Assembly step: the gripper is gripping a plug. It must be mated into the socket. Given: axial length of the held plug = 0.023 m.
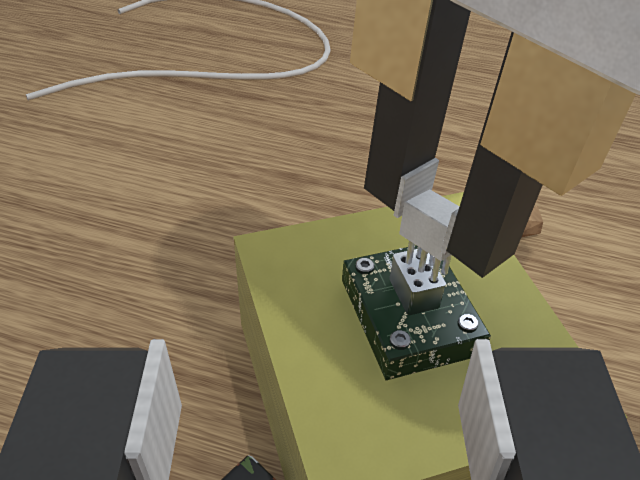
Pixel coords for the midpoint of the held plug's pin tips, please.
[426, 267]
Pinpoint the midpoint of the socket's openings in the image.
[419, 269]
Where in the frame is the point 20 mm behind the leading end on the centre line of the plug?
[437, 214]
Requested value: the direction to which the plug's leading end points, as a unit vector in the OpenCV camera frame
[-0.06, 0.79, 0.61]
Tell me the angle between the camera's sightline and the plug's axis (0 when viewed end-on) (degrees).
51.3°
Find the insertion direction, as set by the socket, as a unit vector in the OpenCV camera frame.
[-0.03, 0.70, 0.72]
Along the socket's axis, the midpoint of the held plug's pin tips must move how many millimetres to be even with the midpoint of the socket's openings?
1 mm
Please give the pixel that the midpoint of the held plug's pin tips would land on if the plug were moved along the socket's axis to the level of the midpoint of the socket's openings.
[425, 269]
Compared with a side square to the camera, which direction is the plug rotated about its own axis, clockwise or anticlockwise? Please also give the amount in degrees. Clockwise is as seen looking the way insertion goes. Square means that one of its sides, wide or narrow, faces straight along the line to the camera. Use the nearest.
clockwise, 33.7°
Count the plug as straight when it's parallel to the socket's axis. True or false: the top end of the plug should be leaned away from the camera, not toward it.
False
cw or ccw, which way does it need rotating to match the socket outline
cw
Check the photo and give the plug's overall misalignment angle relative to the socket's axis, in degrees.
8.3°
